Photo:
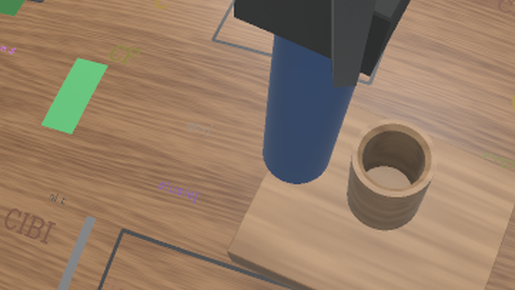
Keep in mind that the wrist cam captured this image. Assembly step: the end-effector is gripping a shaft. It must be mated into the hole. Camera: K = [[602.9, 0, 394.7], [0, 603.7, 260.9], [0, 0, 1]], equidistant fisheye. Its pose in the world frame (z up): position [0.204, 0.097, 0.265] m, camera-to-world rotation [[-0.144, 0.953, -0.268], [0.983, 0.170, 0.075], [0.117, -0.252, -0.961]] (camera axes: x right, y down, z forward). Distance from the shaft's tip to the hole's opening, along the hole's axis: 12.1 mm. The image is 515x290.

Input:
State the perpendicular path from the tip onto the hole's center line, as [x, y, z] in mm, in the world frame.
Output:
[-10.6, 35.0, 0.0]

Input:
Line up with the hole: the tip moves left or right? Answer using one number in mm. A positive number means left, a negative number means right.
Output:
-35.8

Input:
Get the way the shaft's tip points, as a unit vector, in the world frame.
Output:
[0.02, -0.12, -0.99]

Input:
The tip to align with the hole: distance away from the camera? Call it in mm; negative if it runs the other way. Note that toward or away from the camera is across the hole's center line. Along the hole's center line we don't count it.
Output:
7.7

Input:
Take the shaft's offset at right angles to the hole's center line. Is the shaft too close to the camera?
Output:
Yes.

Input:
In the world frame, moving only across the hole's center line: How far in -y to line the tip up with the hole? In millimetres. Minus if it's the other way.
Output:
-35.0

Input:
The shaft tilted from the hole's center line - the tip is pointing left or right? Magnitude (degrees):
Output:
Left, 7.0°
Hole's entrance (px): (394, 156)
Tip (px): (296, 152)
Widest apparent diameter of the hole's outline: 64 px
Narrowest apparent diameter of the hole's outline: 57 px
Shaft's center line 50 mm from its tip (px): (312, 78)
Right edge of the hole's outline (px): (426, 160)
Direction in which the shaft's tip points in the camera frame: [-0.24, 0.25, 0.94]
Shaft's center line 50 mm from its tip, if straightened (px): (290, 77)
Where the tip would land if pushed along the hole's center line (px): (297, 166)
